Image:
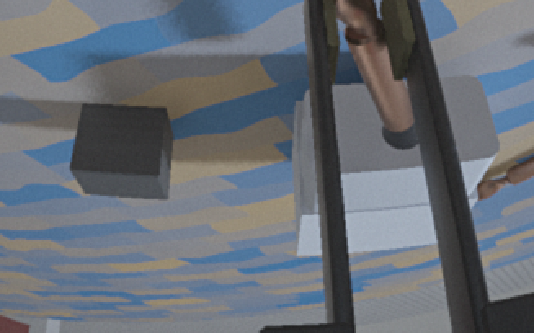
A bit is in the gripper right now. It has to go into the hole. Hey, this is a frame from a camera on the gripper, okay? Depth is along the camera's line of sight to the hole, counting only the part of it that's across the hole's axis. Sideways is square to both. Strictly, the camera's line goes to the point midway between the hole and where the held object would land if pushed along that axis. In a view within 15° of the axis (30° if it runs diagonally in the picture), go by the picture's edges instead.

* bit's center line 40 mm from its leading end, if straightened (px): (427, 30)
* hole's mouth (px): (402, 131)
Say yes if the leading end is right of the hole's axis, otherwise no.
no
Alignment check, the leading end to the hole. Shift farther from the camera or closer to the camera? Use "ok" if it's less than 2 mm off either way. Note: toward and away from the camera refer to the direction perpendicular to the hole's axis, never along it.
ok
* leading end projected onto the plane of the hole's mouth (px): (395, 132)
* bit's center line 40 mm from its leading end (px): (363, 30)
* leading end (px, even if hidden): (399, 119)
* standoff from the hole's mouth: 7.9 mm
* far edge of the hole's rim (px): (408, 115)
